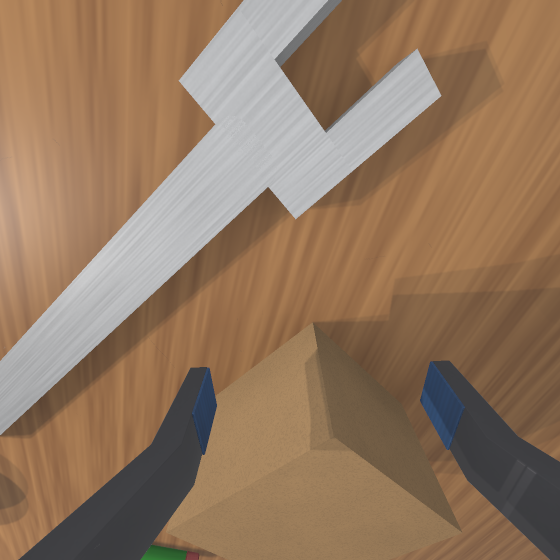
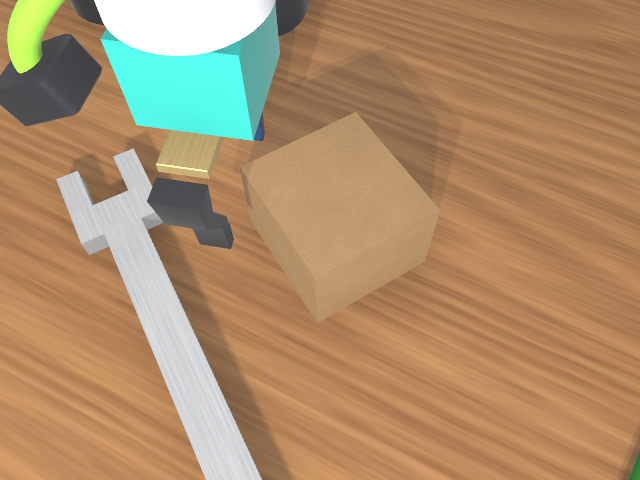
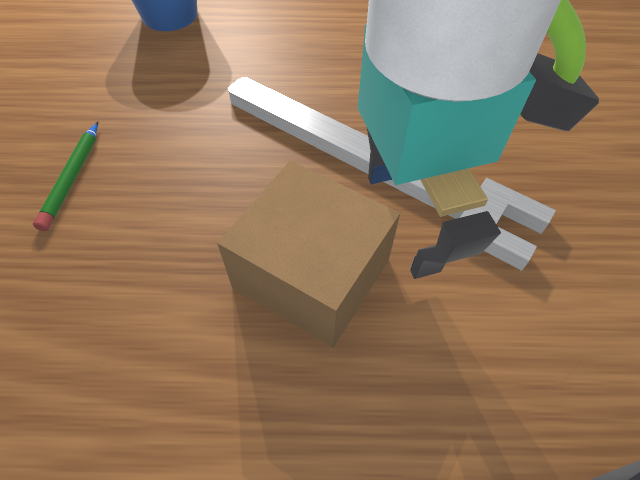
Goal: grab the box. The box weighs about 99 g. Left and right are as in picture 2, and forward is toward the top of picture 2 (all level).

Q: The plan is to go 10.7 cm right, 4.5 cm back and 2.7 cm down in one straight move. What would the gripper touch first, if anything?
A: The box
